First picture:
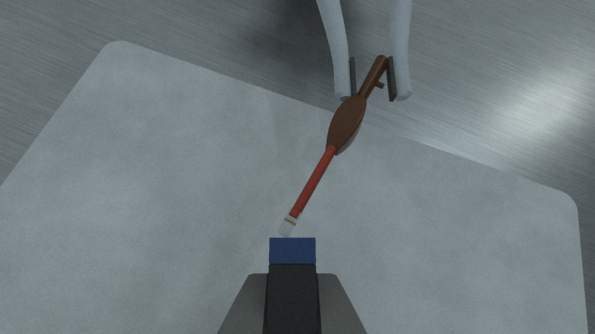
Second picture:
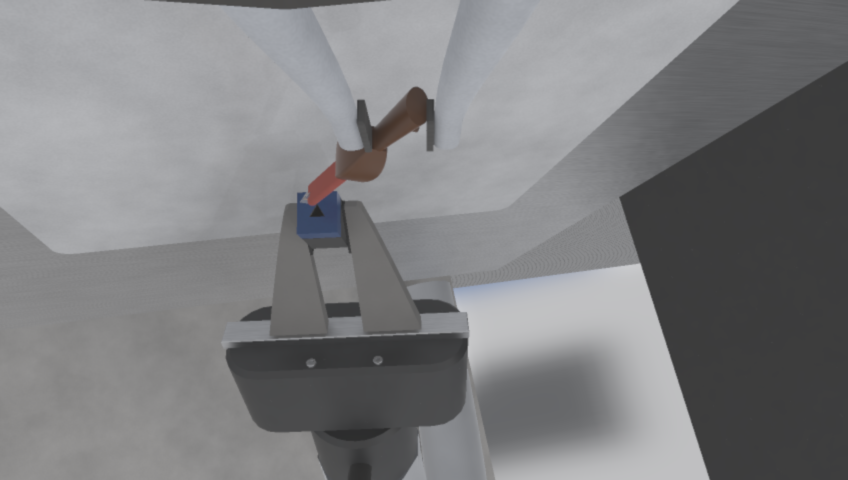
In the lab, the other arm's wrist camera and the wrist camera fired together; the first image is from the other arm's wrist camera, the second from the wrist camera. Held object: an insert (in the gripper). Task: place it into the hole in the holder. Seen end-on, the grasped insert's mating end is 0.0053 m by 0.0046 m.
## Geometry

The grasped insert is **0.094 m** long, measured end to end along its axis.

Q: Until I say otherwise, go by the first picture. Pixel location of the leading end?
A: (282, 235)
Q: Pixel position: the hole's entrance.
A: (292, 241)
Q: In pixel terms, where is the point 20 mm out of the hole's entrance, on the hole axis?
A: (292, 190)
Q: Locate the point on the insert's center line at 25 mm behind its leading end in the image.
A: (313, 182)
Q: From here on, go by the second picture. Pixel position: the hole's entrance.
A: (317, 212)
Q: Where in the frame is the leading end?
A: (306, 199)
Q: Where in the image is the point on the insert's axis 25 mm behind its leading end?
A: (326, 182)
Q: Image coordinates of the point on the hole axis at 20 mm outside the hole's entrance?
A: (306, 198)
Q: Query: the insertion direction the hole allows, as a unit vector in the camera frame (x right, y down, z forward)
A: [0.01, 0.20, 0.98]
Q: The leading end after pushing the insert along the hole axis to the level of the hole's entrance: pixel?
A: (307, 201)
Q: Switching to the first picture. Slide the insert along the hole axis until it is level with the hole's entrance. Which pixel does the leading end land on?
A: (282, 243)
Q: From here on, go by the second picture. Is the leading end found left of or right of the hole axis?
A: left
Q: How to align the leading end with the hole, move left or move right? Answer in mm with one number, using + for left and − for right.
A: -4.0
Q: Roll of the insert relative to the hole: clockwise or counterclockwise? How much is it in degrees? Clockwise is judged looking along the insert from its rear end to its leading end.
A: clockwise, 2 degrees
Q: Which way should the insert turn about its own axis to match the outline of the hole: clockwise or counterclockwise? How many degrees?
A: counterclockwise, 2 degrees
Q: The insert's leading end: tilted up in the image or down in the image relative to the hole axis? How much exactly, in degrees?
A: down, 1 degree
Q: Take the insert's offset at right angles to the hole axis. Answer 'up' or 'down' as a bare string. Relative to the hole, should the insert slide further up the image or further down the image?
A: down
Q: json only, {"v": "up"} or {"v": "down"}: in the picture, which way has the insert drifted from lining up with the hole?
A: {"v": "up"}
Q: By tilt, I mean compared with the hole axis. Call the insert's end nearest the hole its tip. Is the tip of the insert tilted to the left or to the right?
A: The tip is tilted to the left.
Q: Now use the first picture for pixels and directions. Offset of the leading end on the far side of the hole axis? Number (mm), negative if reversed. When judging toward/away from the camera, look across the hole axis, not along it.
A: 4.6
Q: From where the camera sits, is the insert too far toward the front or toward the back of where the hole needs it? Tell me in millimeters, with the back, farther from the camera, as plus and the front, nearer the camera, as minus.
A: +4.6 mm
